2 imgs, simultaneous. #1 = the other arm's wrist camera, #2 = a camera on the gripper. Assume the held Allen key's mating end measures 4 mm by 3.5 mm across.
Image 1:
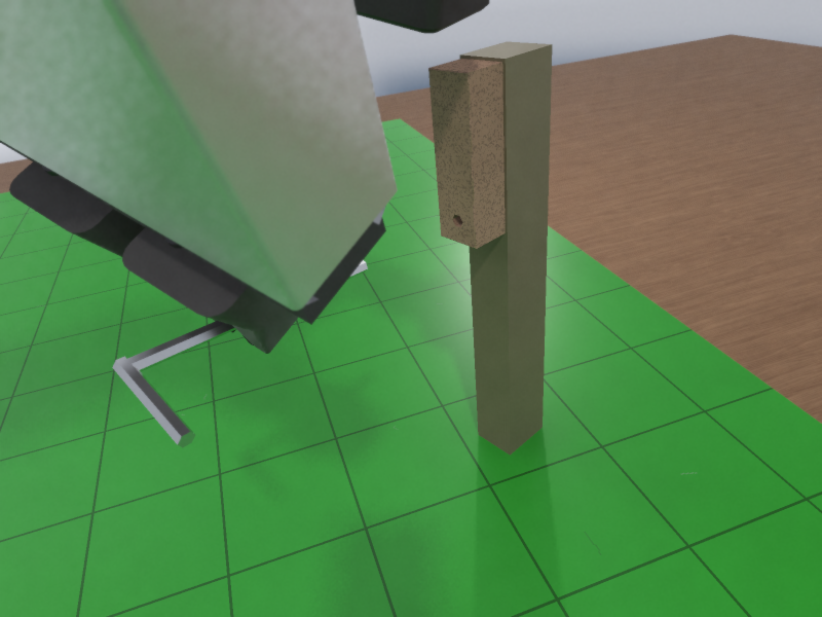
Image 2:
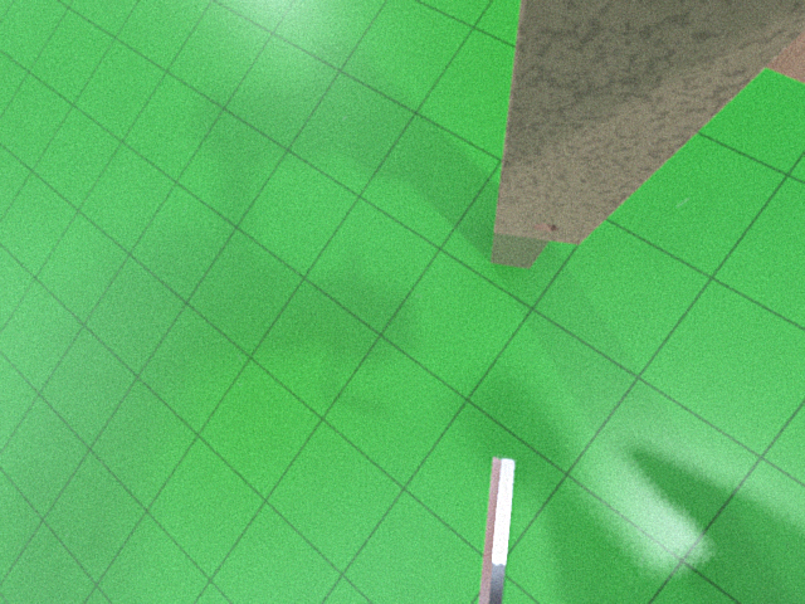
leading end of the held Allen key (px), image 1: [363, 265]
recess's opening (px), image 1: [457, 221]
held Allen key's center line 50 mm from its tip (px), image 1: [214, 330]
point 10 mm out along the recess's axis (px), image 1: [436, 231]
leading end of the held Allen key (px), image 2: [504, 457]
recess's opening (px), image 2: [545, 227]
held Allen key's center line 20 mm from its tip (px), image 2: [492, 586]
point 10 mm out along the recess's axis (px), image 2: [535, 282]
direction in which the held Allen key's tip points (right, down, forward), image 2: [0.14, -0.98, 0.16]
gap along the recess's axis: 40.8 mm
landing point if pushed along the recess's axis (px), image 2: [548, 226]
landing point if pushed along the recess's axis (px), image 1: [458, 218]

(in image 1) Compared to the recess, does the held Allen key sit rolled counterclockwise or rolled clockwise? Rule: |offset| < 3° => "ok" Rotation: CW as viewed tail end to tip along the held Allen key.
clockwise

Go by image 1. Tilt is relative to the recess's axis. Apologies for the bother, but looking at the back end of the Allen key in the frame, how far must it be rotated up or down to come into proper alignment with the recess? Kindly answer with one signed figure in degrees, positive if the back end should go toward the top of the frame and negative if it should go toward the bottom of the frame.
-2°

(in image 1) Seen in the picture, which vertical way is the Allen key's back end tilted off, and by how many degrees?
Up, 2°

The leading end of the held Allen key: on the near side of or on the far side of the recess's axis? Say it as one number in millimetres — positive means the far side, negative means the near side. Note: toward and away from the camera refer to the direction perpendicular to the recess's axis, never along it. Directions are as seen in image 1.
-0.7

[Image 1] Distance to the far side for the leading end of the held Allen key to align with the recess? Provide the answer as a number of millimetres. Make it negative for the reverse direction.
0.7

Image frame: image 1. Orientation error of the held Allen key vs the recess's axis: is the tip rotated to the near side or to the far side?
far side

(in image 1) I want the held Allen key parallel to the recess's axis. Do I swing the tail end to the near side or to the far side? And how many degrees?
far side, 7°

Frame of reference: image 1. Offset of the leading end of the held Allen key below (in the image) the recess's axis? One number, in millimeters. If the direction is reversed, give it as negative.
-0.6

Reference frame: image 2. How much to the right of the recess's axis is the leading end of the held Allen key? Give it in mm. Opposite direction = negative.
0.4
